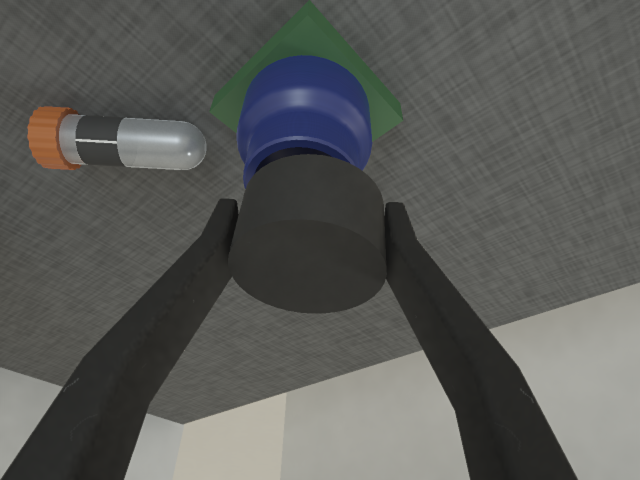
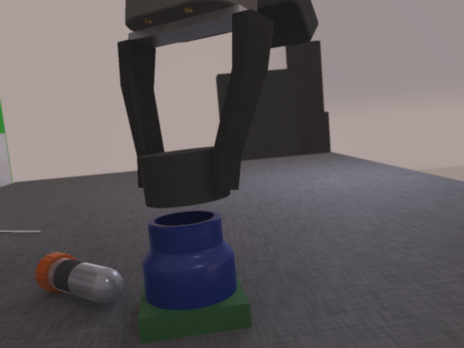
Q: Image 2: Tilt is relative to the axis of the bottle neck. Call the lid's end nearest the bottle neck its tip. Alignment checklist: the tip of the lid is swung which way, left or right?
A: right

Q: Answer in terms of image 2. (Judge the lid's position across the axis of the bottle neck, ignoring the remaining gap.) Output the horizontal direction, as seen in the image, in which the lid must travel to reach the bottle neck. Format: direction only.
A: left

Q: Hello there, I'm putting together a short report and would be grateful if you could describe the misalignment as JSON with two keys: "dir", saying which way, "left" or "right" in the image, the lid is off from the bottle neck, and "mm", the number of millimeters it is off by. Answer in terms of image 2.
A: {"dir": "right", "mm": 4}

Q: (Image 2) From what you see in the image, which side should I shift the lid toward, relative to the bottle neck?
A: The left

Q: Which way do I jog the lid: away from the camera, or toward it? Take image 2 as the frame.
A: away

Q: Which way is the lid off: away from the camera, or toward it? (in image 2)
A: toward

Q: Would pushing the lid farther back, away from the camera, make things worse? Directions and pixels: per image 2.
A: No
